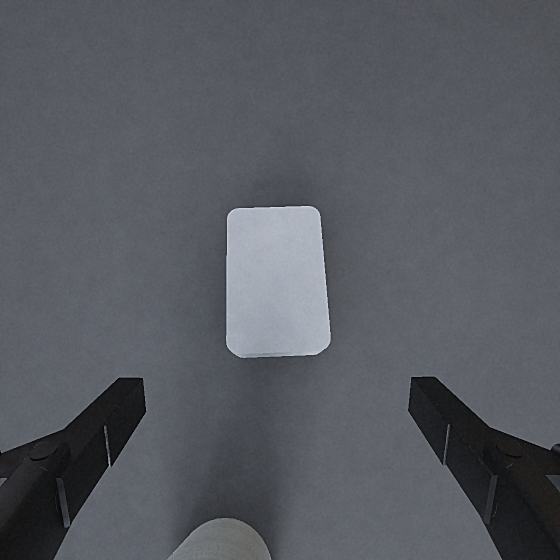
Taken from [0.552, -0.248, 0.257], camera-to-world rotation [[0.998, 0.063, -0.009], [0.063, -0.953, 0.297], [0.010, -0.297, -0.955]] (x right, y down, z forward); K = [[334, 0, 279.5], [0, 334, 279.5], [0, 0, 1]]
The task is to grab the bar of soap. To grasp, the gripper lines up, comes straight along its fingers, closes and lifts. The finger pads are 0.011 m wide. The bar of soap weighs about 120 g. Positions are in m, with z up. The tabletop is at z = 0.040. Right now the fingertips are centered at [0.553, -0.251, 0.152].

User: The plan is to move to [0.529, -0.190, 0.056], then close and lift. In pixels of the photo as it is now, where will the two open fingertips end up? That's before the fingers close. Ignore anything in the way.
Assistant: [182, 283] and [308, 283]

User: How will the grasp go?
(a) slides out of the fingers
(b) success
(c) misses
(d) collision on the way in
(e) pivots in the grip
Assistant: d
